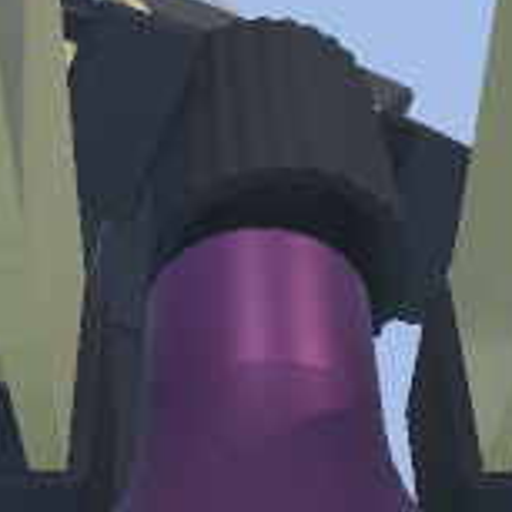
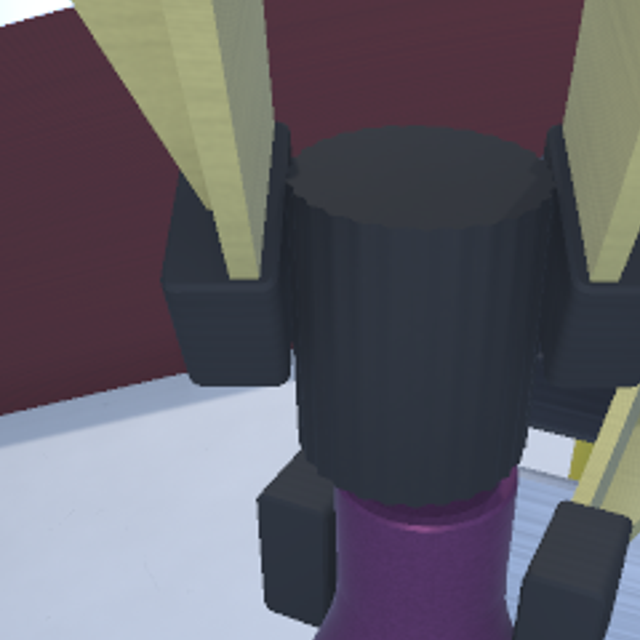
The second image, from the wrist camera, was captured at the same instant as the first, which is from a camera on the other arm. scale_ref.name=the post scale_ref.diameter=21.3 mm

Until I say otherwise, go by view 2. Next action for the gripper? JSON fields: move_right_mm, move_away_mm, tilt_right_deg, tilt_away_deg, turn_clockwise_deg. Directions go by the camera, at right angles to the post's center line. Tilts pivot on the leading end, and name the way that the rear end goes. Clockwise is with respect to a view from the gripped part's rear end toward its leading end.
{"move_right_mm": 1.8, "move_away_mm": -1.9, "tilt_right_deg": 0, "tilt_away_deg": 3, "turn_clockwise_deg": 0}
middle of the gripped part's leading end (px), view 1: (281, 276)
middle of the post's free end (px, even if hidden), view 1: (258, 311)
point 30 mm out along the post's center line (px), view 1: (250, 137)
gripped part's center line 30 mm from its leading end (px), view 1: (263, 120)
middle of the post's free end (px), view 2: (426, 467)
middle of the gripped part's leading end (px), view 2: (412, 429)
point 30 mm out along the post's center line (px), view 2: (435, 224)
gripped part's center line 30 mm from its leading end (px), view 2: (420, 184)
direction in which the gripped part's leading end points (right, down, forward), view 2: [0.01, 0.82, 0.57]
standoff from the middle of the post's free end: 4 mm
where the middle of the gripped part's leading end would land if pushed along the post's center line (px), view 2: (411, 456)
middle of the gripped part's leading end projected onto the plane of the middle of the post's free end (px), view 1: (283, 303)
